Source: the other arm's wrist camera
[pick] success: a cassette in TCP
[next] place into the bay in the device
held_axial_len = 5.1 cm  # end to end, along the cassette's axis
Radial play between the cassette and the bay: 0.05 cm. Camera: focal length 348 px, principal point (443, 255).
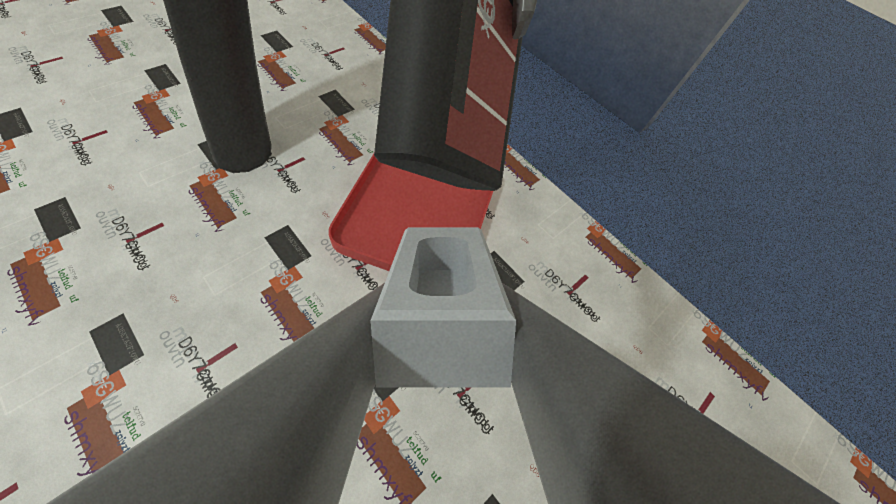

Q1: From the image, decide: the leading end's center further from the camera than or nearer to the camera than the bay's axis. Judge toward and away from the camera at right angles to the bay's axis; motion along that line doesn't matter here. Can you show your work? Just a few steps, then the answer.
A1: Leading end at (446, 178), bay at (442, 260)
Gap along the axis ≈ 24.4 mm
Pushed straight in, it lands at (446, 264)
Its miss has a component of 3.8 px nearer to the camera
Scale that way ≈ 1.22 px/mm
Offset = 3.8 / 1.22 = 3.1 mm
=> nearer
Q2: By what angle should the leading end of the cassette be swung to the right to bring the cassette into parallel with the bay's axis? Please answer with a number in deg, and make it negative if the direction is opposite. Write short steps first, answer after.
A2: Leading end at (446, 178)
30 mm back along its center line: (461, 59)
If it were straight, that would be at (447, 48)
The difference has a component of 15.4 px to the right
At about 4.07 px/mm, that's 15.4 / 4.07 = 3.8 mm
Its rear end leans asin(3.8 / 30) = 7° that way, so its leading end points to the left
=> 7
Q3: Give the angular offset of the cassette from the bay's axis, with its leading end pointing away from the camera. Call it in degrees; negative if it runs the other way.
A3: -14
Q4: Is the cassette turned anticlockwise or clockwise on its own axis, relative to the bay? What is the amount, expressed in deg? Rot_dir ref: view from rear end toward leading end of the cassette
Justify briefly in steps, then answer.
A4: Across its leading end, its midline runs from (425, 176) to (469, 179)
Matched to the bay, that would run from (420, 174) to (472, 181)
So it's rolled about 33° clockwise
=> 33° clockwise
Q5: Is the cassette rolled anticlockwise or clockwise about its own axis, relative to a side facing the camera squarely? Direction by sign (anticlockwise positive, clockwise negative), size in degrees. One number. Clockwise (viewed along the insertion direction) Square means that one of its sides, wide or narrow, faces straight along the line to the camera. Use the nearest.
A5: -32
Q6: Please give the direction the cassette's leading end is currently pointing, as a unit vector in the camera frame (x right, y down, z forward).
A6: [-0.13, 0.99, 0.09]
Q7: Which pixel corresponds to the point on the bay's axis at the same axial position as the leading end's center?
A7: (442, 176)
